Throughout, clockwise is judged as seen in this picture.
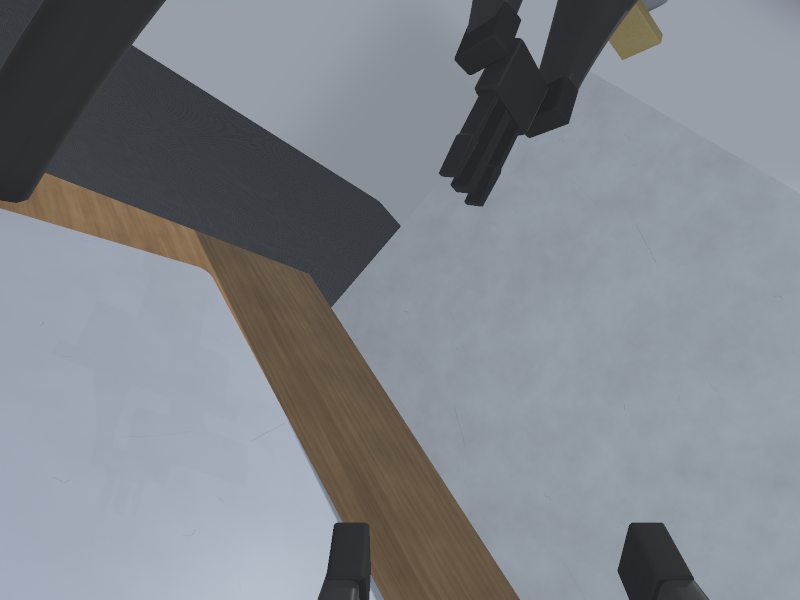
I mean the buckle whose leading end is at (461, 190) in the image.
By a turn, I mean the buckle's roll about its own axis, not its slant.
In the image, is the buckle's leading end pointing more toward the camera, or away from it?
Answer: Toward

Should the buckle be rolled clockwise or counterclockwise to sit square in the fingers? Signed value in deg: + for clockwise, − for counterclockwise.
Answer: -13.4
